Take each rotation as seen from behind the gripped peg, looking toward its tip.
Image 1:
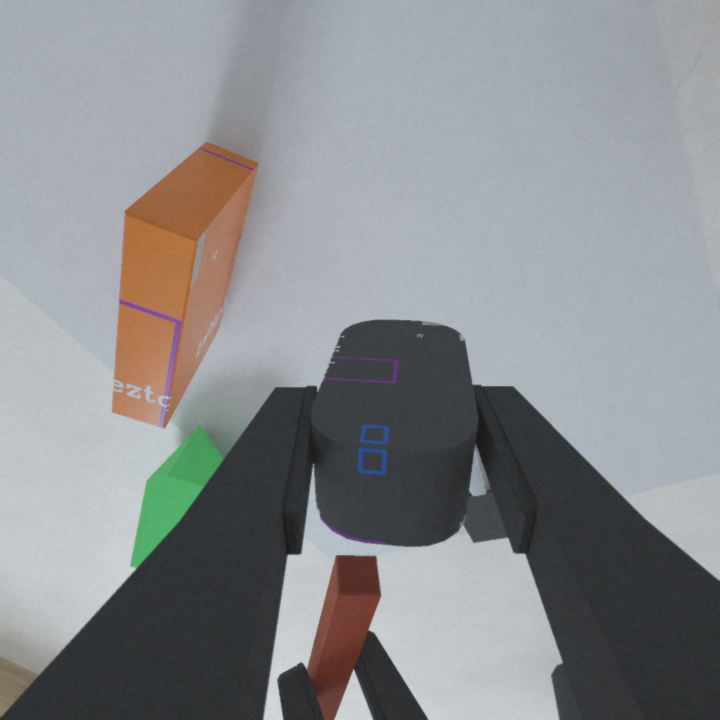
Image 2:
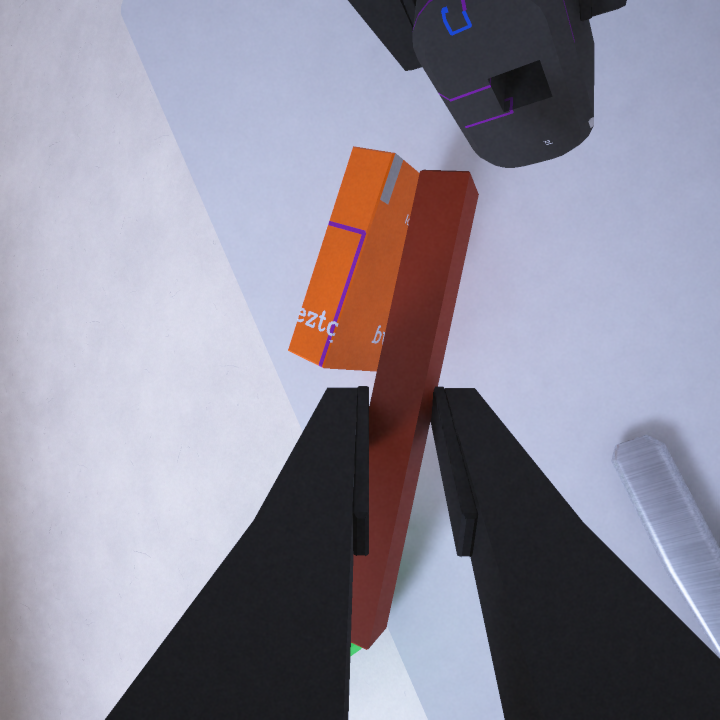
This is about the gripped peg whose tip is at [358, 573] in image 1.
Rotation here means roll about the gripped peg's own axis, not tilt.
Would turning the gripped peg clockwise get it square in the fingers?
yes
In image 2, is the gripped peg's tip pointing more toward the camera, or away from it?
away
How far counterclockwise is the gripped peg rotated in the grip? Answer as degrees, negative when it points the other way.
22
